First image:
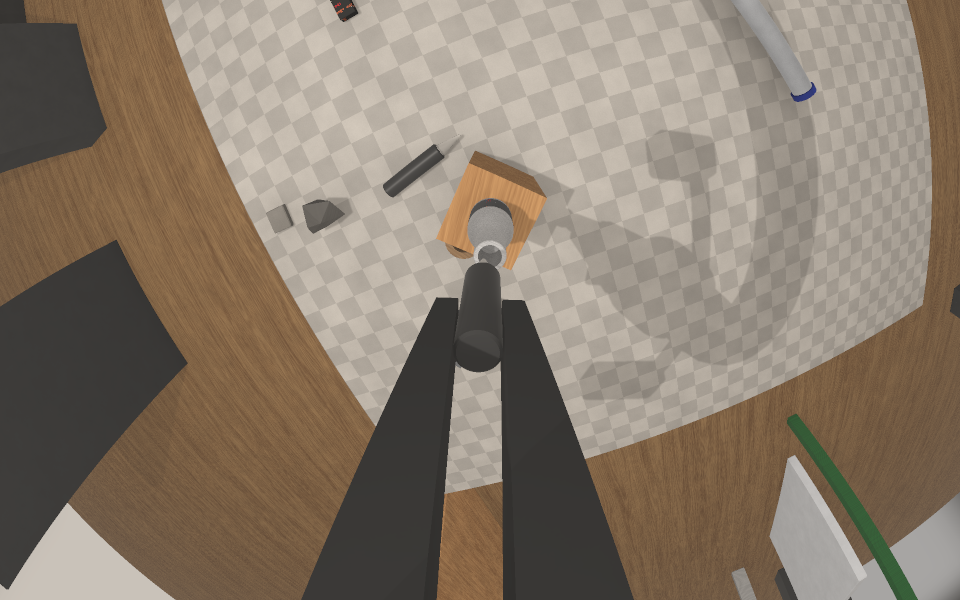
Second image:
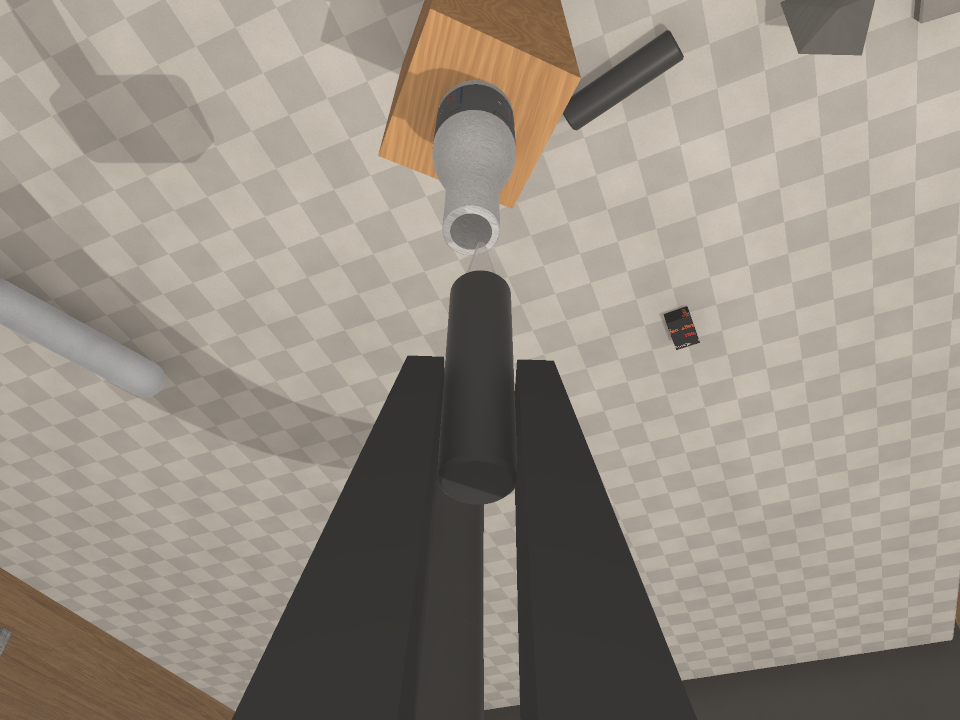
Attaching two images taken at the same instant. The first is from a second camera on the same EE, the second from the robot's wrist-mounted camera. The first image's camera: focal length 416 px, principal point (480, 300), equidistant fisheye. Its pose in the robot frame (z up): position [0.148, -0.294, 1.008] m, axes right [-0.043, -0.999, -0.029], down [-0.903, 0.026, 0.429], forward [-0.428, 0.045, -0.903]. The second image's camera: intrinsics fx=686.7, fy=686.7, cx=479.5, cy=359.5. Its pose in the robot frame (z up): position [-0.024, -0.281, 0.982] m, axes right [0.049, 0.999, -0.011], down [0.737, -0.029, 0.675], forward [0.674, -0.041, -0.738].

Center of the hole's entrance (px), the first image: (489, 256)
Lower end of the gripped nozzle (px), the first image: (483, 260)
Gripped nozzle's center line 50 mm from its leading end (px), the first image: (480, 307)
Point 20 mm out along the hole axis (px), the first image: (489, 271)
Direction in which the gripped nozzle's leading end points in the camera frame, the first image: [0.03, -0.43, 0.90]
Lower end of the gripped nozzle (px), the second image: (481, 245)
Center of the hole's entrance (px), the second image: (471, 231)
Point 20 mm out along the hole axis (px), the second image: (469, 273)
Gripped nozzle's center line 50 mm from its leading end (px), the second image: (479, 369)
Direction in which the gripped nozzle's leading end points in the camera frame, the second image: [0.01, -0.67, 0.74]
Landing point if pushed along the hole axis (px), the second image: (481, 232)
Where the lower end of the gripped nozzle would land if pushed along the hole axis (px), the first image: (483, 256)

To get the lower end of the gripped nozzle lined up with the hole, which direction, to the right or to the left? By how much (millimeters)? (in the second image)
Left, 3 mm

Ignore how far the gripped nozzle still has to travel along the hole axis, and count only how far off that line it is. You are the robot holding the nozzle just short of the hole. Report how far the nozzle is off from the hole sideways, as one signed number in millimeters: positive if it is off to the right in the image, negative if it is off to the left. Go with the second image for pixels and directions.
+3 mm

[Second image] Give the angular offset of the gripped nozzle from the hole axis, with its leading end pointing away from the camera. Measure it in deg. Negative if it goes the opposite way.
0.0

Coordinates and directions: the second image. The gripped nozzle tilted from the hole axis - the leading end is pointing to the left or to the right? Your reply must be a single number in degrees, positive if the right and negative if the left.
0.0

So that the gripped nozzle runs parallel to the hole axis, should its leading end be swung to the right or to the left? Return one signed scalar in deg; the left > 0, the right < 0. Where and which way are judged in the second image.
0.0
